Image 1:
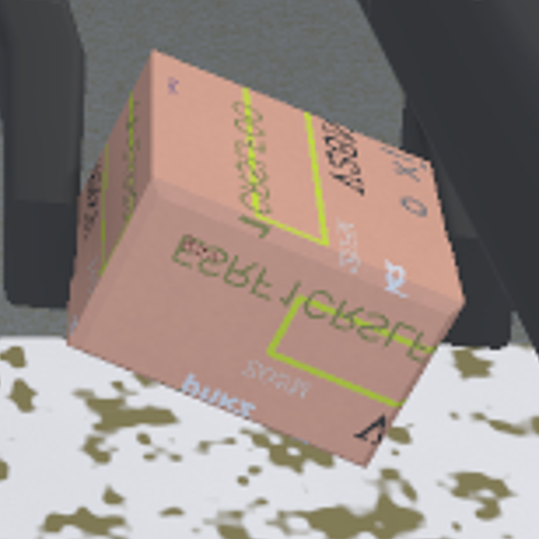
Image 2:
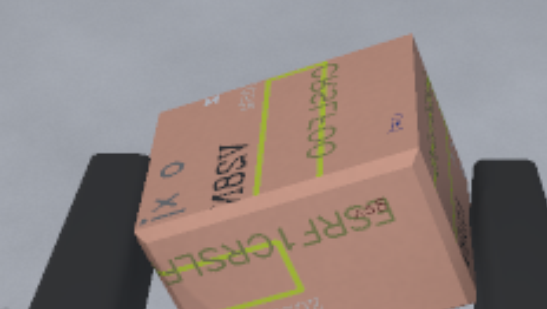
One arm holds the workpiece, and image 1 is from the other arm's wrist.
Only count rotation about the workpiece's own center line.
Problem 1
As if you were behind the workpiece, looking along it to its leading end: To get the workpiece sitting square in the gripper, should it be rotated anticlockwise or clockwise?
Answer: Clockwise

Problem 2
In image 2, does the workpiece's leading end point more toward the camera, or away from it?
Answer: Away

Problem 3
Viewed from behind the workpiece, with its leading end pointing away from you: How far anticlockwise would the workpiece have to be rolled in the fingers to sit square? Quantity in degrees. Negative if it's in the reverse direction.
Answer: -21
